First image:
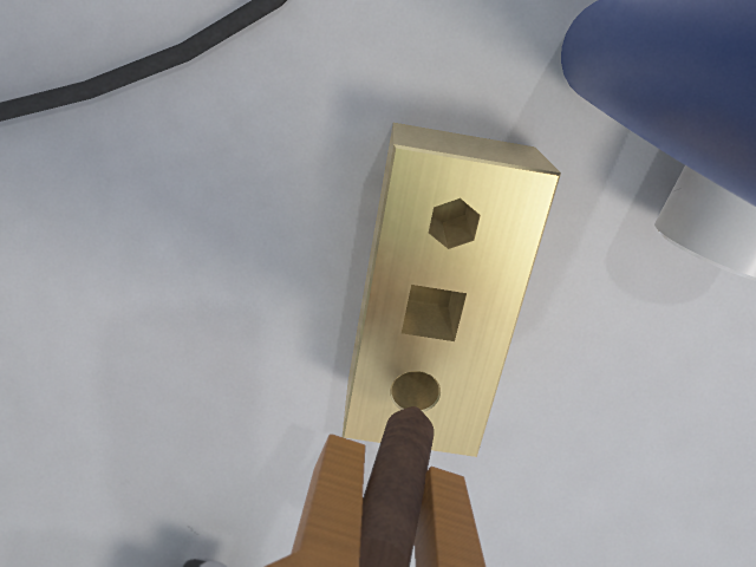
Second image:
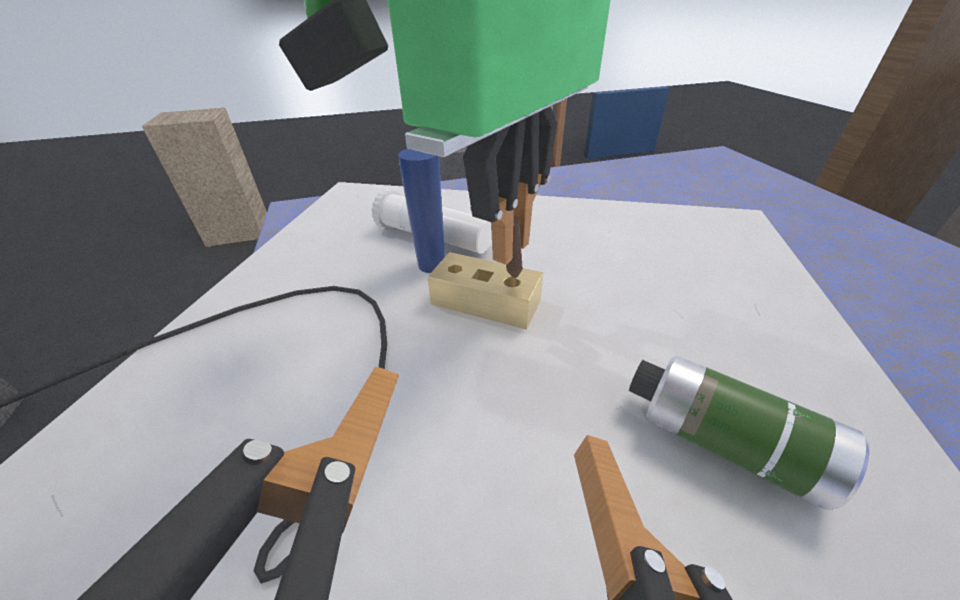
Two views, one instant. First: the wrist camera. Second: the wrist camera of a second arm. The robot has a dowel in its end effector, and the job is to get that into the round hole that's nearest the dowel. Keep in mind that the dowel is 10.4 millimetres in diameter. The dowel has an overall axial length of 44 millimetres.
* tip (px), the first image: (413, 414)
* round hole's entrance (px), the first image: (415, 392)
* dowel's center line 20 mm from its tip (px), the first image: (399, 470)
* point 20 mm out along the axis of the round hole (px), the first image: (419, 449)
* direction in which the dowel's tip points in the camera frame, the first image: [0.19, -0.34, 0.92]
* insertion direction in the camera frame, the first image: [0.02, -0.42, 0.91]
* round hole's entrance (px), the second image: (511, 281)
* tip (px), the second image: (515, 275)
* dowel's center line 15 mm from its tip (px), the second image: (513, 258)
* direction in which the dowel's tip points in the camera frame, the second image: [0.13, 0.67, 0.73]
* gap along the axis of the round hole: 5.7 mm
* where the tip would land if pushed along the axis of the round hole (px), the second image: (514, 282)
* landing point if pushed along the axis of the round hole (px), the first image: (412, 399)
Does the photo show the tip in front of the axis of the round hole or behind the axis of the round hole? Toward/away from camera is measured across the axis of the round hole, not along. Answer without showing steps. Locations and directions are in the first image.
behind
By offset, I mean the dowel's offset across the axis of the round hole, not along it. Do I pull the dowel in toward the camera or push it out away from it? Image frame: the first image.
Pull it in toward the camera, 2.0 mm.
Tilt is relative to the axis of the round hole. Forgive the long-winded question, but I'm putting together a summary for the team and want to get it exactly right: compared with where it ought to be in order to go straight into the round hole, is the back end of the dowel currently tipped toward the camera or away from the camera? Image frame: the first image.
Toward
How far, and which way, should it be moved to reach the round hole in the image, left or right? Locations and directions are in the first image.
0.6 mm right
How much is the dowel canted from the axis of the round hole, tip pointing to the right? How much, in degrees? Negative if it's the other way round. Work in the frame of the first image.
9.5
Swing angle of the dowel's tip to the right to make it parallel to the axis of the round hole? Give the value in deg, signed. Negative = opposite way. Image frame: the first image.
-9.5
